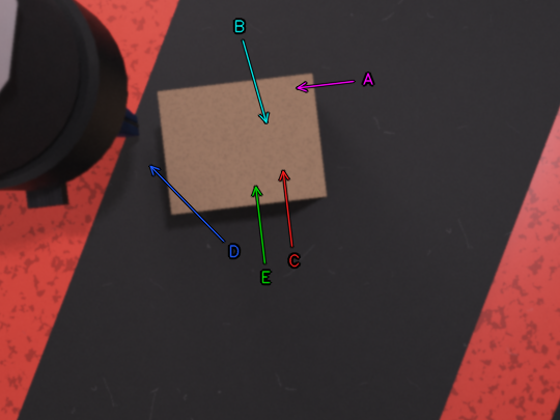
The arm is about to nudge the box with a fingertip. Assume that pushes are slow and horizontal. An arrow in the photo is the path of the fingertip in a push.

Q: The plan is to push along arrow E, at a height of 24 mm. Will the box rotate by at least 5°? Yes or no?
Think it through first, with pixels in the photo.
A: The push goes from [264, 263] to [255, 186].
In the photo, it goes mostly up.
The center of mass is at [251, 149].
The push's line passes through the center of mass.
Pushing up, through the center of mass, slides it with almost no turn.
Answer: No
